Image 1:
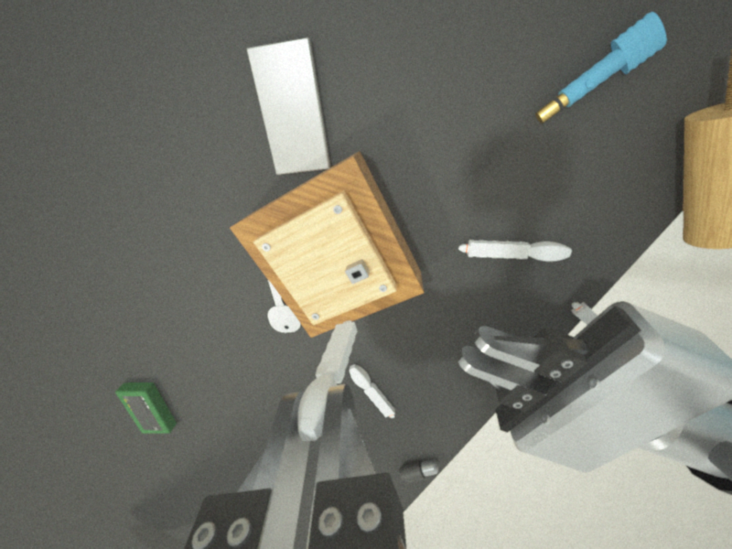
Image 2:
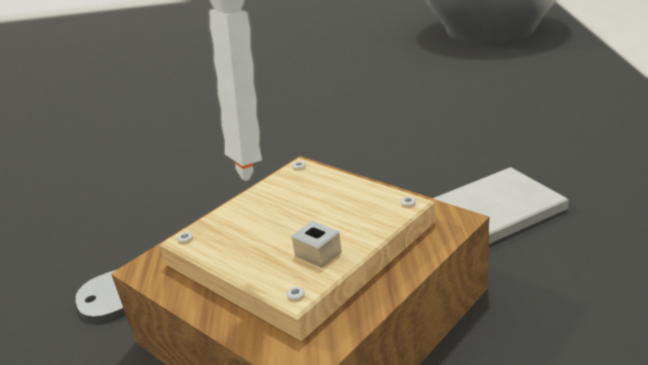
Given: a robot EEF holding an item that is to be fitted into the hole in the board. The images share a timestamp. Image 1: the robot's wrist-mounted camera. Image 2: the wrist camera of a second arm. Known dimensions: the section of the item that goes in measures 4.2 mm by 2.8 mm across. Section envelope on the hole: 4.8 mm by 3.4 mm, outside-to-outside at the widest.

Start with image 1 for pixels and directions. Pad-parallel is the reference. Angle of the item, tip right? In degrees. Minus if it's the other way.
5.3
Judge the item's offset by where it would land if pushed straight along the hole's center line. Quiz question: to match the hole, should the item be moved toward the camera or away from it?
Toward it
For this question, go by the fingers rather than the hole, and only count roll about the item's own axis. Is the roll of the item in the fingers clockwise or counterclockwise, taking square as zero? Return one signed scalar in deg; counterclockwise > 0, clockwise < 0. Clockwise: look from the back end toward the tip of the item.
0.0
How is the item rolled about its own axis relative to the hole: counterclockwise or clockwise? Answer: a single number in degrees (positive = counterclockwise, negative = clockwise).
-13.9
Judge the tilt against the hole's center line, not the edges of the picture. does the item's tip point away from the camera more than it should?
yes
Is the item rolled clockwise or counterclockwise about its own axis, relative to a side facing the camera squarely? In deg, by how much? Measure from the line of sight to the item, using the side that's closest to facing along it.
Can't tell exactly from this view: somewhere between 11.0° counterclockwise and 44.0° counterclockwise. I'd look again from closer, or from another side.
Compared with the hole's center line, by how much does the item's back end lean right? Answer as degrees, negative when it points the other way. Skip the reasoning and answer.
-3.6
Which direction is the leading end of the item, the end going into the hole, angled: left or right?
right
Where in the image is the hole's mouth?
(356, 274)
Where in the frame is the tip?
(348, 321)
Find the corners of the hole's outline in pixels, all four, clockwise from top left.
(350, 273), (359, 270), (362, 275), (354, 279)
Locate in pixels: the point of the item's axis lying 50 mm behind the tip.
(320, 400)
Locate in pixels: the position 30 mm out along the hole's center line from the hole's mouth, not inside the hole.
(348, 307)
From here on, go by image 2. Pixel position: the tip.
(245, 178)
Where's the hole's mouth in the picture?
(315, 232)
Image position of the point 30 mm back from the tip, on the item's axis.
(232, 55)
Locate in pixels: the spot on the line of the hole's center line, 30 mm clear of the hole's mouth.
(299, 129)
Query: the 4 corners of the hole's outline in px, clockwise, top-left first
(304, 233), (312, 226), (326, 232), (317, 238)
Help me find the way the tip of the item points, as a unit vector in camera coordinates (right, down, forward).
[0.04, 0.90, 0.44]
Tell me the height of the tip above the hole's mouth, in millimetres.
20.2 mm
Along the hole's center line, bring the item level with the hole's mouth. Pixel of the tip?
(259, 246)
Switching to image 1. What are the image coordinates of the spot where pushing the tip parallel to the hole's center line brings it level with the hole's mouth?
(354, 299)
